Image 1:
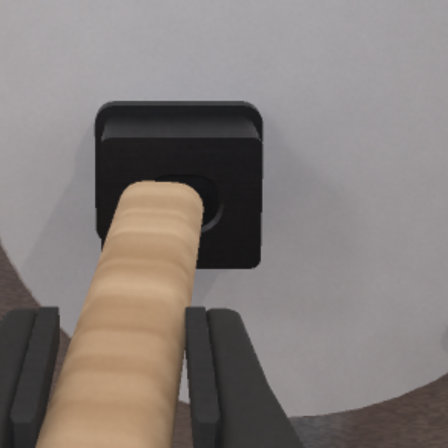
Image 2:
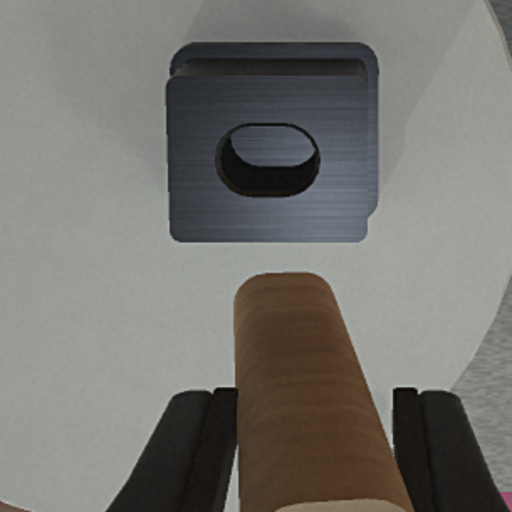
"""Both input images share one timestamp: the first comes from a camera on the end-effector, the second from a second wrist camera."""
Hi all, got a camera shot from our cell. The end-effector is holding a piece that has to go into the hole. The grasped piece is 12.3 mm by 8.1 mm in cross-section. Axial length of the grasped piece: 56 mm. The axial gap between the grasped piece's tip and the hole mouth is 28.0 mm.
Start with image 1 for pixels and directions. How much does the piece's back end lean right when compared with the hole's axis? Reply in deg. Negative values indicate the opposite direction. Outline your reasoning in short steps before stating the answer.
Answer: Tip at [161, 207]
30 mm back along its center line: [131, 331]
If it were straight, that would be at [164, 306]
The difference has a component of 35.1 px left
At about 9.02 px/mm, that's 35.1 / 9.02 = 3.9 mm
Its back end leans asin(3.9 / 30) = 7° that way, so its tip points right
Final answer: -7
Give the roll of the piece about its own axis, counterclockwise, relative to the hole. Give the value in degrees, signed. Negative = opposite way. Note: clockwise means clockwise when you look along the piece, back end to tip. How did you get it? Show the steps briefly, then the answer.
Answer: Across its tip, its midline runs from [120, 205] to [202, 209]
Matched to the hole, that would run from [120, 205] to [202, 209]
So it's rolled about 0°
Final answer: 0
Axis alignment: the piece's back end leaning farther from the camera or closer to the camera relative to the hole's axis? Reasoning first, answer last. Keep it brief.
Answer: Tip at [161, 207]
30 mm back along its center line: [131, 331]
If it were straight, that would be at [164, 306]
The difference has a component of 23.8 px farther from the camera
At about 8.38 px/mm, that's 23.8 / 8.38 = 2.8 mm
Its back end leans asin(2.8 / 30) = 5° that way, so its tip points closer to the camera
Final answer: farther
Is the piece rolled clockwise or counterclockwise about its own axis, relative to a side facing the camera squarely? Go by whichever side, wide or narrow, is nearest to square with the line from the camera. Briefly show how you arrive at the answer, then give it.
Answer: Across its tip, its midline runs from [120, 205] to [202, 209]
Square to the camera, that would run from [120, 197] to [201, 217]
So it's rolled about 12° counterclockwise
Final answer: counterclockwise
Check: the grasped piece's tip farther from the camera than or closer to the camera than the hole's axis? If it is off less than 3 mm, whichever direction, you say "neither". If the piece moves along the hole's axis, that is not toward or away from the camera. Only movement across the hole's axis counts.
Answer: closer
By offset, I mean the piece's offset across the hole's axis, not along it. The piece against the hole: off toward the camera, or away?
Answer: toward the camera
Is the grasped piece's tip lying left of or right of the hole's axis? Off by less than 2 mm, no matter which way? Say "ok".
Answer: left
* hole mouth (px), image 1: [181, 204]
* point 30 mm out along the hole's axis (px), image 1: [189, 279]
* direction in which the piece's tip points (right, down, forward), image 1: [0.12, -0.26, 0.96]
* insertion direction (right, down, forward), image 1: [0.00, -0.16, 0.99]
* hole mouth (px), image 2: [267, 160]
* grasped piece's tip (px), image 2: [284, 305]
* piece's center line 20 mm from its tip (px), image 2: [296, 365]
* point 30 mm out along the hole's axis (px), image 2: [247, 229]
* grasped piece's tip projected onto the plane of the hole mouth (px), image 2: [296, 228]
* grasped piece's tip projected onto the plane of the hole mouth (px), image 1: [158, 149]
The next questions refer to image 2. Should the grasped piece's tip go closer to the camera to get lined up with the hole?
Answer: yes
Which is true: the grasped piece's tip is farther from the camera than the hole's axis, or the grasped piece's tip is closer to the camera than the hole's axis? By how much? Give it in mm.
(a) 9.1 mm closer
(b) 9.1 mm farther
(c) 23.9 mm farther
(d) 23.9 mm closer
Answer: b
